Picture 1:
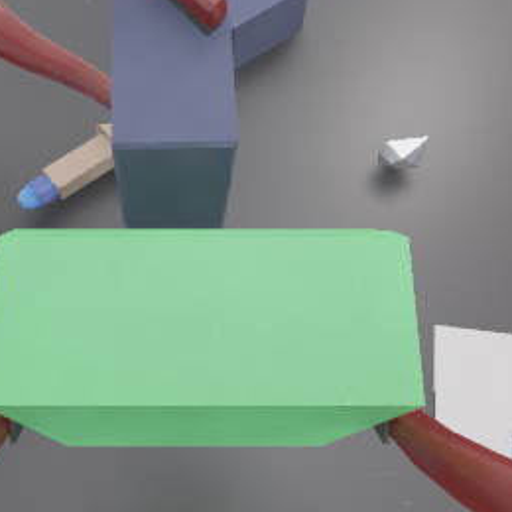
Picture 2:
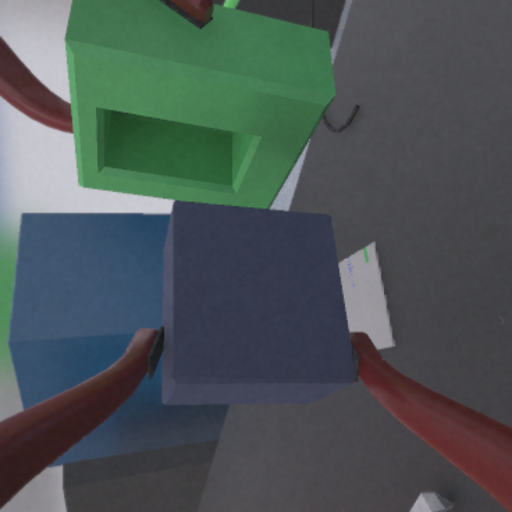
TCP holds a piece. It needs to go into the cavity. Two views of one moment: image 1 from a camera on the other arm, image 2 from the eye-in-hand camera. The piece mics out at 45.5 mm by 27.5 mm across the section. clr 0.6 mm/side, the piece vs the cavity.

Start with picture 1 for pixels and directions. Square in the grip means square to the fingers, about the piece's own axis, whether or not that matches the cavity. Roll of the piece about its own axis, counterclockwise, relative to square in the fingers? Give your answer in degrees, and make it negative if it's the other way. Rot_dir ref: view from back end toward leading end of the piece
-14

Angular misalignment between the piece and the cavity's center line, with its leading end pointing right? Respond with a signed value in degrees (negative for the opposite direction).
2

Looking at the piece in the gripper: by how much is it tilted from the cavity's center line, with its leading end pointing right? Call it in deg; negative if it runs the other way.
2

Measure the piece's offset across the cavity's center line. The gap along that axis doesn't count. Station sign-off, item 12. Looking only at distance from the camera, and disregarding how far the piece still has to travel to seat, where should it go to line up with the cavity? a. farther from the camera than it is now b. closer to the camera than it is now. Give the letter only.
b

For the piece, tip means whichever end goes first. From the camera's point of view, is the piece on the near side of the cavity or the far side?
The far side.

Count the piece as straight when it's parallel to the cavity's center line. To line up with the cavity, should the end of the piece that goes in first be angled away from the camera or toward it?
away

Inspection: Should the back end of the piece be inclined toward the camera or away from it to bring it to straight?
The back end should be inclined 2° toward the camera.
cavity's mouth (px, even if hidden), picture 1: (215, 288)
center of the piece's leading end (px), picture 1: (174, 196)
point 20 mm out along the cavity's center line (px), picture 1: (213, 199)
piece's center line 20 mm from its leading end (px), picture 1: (172, 127)
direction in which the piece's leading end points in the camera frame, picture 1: [0.03, 0.95, -0.31]
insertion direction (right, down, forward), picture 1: [0.00, 0.96, -0.27]
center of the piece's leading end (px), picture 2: (243, 231)
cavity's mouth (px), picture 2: (175, 156)
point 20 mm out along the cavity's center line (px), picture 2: (172, 206)
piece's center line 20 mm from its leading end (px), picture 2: (247, 290)
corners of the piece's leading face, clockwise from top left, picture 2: (176, 200), (325, 214), (295, 255), (167, 246)
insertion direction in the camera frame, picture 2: [-0.01, -0.92, 0.39]
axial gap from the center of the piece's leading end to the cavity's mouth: 30.7 mm
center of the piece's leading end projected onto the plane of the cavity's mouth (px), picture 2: (242, 150)
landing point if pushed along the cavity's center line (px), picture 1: (173, 315)

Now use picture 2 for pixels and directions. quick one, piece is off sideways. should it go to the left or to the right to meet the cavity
to the left

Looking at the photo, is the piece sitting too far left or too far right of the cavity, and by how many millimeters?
Too far right, 22.2 mm
